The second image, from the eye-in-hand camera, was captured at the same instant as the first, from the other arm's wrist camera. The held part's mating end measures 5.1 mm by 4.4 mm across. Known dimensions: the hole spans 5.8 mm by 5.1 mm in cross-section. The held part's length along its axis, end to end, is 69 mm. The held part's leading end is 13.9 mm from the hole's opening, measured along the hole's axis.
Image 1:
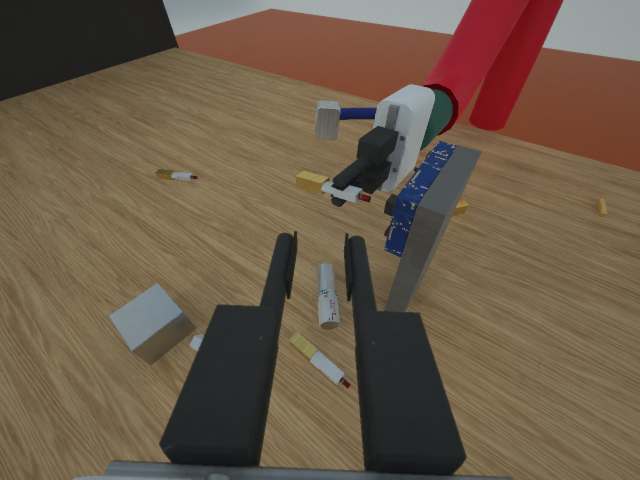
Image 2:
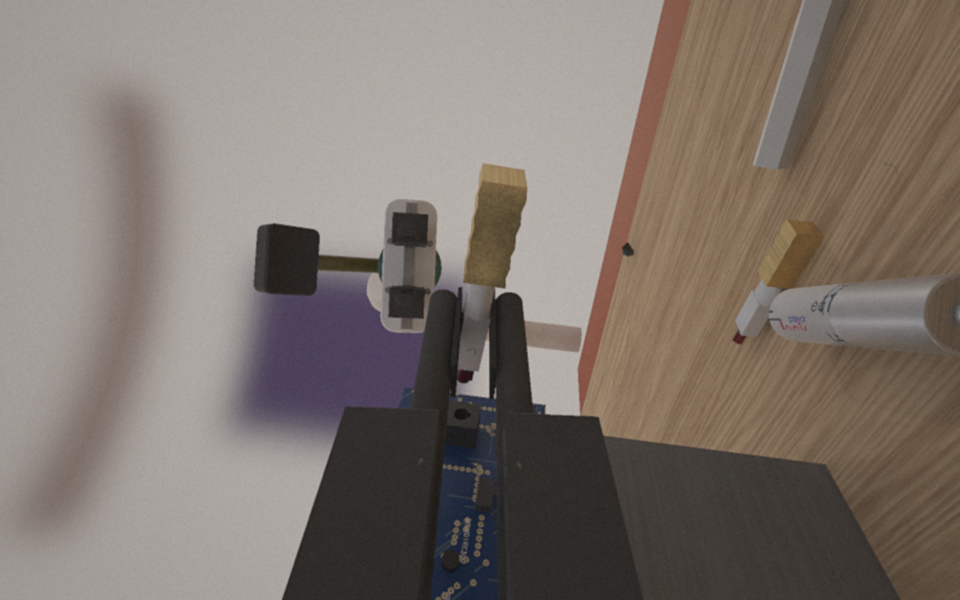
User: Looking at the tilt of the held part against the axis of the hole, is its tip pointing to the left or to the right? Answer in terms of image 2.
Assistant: Left

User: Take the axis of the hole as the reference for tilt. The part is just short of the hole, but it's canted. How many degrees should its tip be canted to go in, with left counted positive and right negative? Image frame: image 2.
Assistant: -7°

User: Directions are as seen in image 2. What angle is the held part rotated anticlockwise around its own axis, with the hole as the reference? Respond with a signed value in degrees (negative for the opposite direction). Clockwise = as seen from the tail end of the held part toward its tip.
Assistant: 6

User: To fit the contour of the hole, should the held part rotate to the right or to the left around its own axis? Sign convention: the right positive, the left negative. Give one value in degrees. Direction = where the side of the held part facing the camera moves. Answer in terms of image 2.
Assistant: -6

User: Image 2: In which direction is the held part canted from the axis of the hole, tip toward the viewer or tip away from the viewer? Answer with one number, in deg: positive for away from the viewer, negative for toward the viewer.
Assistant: 1

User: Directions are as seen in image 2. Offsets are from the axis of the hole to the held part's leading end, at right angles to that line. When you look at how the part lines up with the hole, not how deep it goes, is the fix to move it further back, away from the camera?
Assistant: No

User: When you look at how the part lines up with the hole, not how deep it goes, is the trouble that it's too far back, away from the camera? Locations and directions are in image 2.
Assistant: Yes

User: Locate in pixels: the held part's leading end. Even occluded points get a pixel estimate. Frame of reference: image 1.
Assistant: (369,199)

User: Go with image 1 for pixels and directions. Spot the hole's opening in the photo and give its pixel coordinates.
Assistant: (387,203)

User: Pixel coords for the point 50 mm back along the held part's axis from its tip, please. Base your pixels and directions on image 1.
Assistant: (317,183)

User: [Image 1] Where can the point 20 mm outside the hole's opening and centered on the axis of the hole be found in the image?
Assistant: (364,194)

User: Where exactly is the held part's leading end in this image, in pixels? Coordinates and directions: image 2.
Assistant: (463,378)

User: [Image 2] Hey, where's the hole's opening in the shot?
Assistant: (461,414)

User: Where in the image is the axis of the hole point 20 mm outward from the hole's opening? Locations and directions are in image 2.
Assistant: (462,371)

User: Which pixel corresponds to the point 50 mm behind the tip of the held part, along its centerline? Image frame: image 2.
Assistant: (490,245)

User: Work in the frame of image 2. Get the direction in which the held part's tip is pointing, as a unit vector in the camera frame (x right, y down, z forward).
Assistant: [-0.15, 0.79, 0.59]

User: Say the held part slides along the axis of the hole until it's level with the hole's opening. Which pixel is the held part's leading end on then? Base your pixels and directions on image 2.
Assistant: (462,407)

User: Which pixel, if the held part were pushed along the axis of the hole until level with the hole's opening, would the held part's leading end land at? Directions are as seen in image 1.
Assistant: (386,205)

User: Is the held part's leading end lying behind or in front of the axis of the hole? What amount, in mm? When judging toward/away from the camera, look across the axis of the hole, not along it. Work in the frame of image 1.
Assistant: In front, 2.1 mm

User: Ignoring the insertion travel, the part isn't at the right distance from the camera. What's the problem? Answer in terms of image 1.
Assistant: It's too close to the camera.
